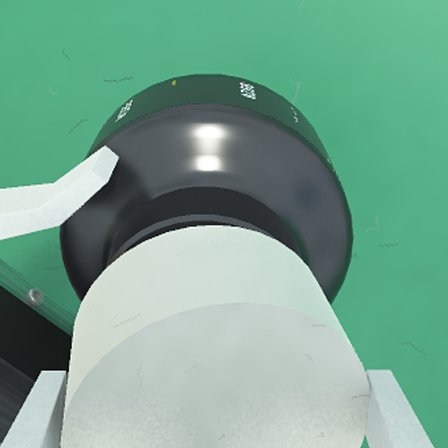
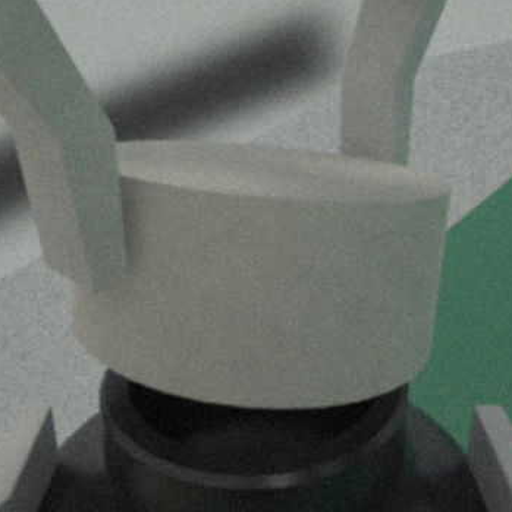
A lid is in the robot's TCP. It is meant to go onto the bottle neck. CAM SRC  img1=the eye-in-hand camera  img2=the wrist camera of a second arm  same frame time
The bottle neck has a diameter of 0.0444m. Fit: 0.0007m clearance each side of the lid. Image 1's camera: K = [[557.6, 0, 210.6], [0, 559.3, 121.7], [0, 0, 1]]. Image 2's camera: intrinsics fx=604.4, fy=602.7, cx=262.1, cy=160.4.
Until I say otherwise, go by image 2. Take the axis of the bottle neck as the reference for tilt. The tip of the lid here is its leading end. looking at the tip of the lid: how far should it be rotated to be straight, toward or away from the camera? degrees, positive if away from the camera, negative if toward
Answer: +6.9°

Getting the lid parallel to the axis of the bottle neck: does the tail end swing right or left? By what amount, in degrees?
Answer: 6.3° left

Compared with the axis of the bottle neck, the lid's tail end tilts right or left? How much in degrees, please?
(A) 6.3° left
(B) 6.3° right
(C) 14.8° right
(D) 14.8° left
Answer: B

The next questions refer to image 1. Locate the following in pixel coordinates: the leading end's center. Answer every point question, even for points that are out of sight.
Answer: (202, 336)

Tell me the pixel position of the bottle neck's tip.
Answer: (203, 309)

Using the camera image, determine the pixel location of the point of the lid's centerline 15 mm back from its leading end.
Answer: (214, 397)

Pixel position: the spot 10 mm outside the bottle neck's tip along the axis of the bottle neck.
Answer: (202, 344)

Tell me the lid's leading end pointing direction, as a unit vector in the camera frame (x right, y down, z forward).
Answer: [-0.15, -0.33, 0.93]

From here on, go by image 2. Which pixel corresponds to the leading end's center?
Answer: (251, 316)

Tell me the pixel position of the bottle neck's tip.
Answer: (254, 366)

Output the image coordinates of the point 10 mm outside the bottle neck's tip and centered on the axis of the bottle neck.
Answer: (252, 305)

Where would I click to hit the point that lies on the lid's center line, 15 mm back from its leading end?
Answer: (261, 214)

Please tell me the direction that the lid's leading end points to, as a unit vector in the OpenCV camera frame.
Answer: [-0.09, 0.99, 0.13]

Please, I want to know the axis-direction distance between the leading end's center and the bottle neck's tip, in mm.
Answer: 8

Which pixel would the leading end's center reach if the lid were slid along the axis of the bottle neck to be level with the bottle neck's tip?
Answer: (253, 366)

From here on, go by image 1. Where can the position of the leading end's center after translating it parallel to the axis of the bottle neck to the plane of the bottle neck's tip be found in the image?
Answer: (203, 308)
